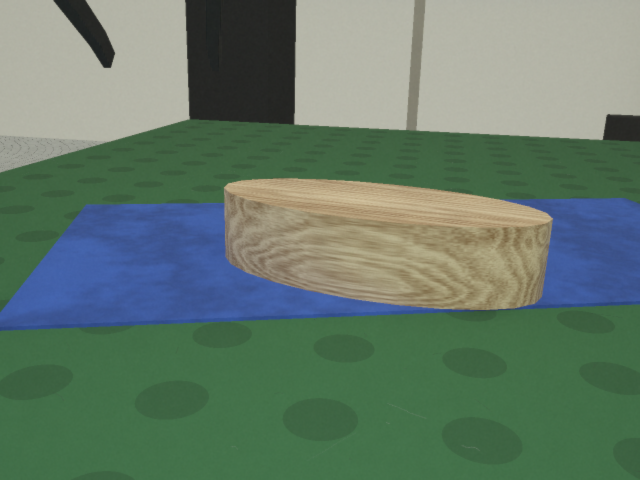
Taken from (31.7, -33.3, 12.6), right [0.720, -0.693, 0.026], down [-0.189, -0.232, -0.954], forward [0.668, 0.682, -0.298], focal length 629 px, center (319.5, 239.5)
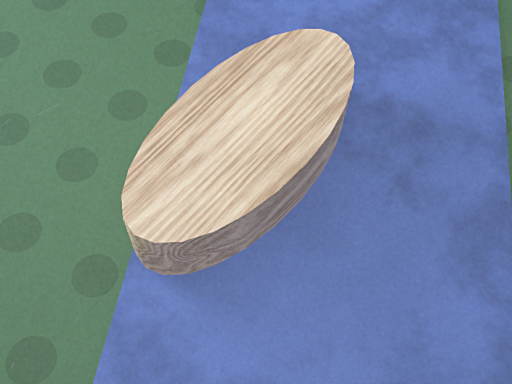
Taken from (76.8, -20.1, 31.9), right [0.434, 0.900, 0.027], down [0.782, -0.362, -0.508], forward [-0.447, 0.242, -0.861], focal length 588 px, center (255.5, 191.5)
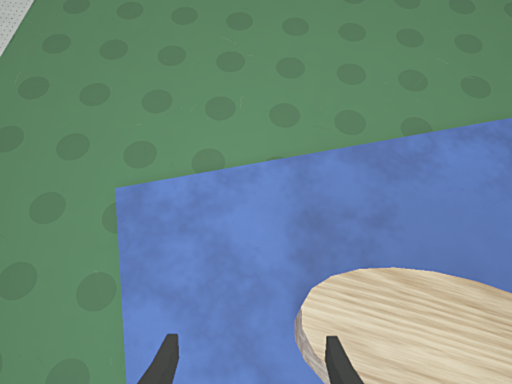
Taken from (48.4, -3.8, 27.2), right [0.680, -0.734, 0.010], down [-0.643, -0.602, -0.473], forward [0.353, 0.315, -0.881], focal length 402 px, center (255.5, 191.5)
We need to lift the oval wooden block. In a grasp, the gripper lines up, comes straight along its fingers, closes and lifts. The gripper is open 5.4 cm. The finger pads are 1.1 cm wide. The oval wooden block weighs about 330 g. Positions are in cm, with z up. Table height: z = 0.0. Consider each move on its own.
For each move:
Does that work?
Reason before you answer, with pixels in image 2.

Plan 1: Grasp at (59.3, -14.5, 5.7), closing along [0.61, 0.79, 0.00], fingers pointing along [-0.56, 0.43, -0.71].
Open fingertips: (148, 138) and (245, 157)
Their height above the table: 5.7 cm
Way in: clear.
Between the pads: nothing. They close 1.3 cm short of it.
Answer: No.

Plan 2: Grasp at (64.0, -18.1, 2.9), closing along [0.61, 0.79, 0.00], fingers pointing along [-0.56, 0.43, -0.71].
Open fingertips: (121, 257) and (220, 277)
Their height above the table: 2.9 cm
Way in: clear.
Between the pads: nothing. They close 0.3 cm short of it.
Answer: No.
